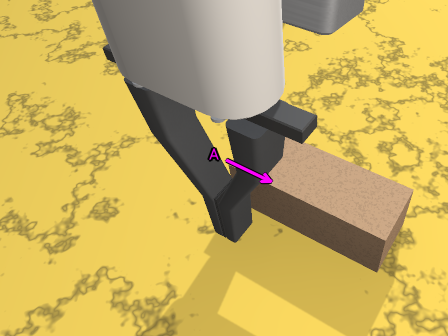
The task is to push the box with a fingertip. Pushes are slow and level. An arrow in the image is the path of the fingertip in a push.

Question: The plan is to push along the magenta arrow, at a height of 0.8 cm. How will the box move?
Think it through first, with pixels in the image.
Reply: The push goes from [227, 160] to [270, 181].
In the image, it goes mostly right.
The center of mass is at [318, 195]. Projected to the push's height, it's at [317, 203].
The push's line passes through the center of mass.
Pushing right, through the center of mass, slides it with almost no turn.
Answer: It slides along with almost no turn.
